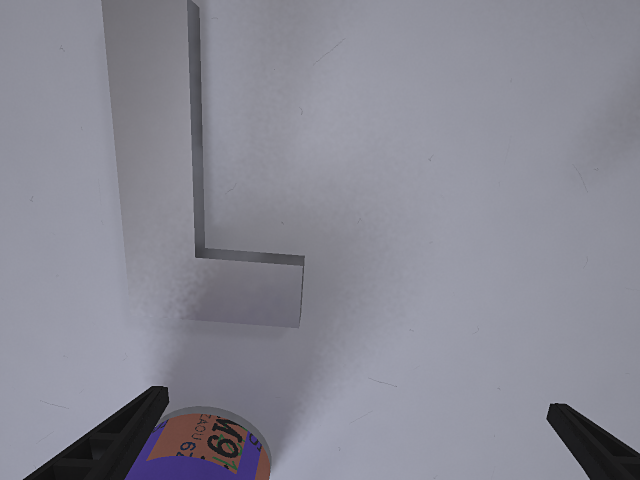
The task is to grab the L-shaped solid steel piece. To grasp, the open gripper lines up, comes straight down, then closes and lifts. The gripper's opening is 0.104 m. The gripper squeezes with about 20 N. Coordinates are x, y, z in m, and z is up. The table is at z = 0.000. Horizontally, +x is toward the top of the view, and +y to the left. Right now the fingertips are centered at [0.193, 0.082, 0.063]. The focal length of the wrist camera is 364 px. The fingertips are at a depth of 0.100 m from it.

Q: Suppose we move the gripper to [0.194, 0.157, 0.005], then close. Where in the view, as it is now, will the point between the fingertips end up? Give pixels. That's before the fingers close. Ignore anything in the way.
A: [174, 299]

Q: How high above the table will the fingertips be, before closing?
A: 0.005 m

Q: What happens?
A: A finger hits the L-shaped solid steel piece on the way in.

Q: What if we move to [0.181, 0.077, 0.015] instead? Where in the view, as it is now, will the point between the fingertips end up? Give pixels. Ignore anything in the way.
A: [359, 343]
